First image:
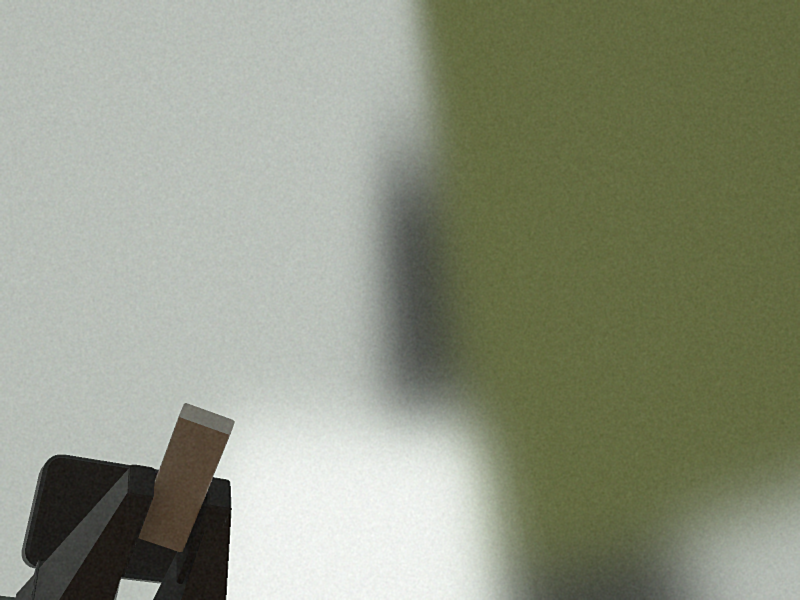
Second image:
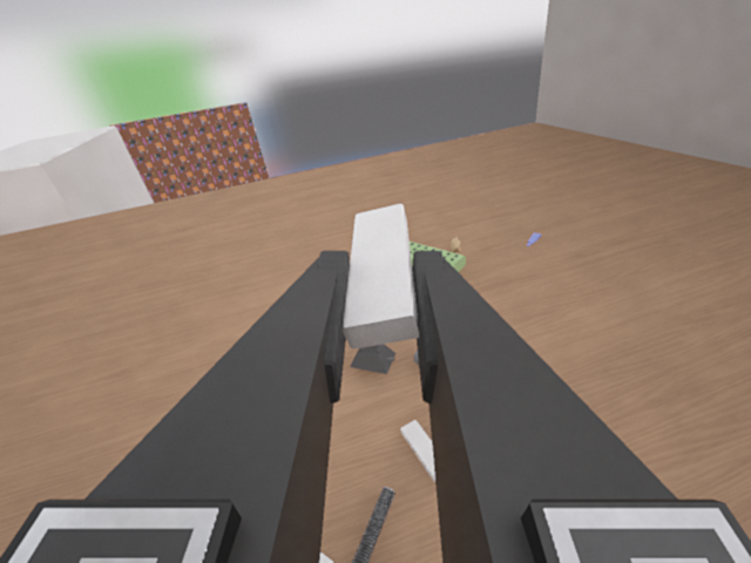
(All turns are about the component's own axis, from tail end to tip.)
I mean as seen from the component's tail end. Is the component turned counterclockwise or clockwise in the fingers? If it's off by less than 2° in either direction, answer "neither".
counterclockwise
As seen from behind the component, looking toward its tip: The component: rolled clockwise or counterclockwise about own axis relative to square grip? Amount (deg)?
14.5° counterclockwise
